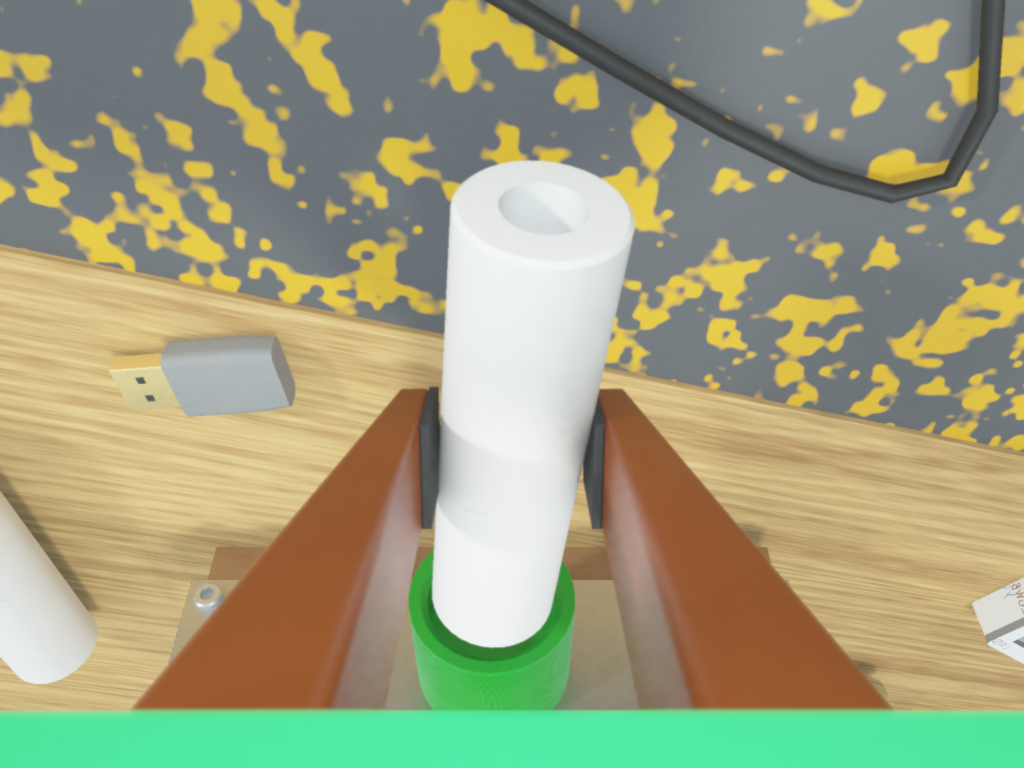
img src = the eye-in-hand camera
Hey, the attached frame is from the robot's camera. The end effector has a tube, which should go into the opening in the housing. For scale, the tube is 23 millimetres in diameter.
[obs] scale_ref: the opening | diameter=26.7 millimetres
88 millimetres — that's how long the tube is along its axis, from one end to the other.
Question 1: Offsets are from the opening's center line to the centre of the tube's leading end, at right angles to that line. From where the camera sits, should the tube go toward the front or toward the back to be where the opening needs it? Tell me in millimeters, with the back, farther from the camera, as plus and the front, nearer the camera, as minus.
+7.0 mm
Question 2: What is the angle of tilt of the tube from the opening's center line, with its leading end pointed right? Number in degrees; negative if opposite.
-5
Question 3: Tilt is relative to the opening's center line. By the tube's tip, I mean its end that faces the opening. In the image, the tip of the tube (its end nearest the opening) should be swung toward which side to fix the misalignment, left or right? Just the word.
right
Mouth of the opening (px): [491, 595]
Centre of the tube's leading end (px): [492, 592]
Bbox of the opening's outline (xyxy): [427, 542, 556, 654]
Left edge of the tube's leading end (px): [432, 591]
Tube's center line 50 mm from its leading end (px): [516, 413]
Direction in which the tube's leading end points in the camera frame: [-0.09, 0.70, 0.70]
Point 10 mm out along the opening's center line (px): [491, 568]
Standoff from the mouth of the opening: 12.3 mm
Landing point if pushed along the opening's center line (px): [493, 626]
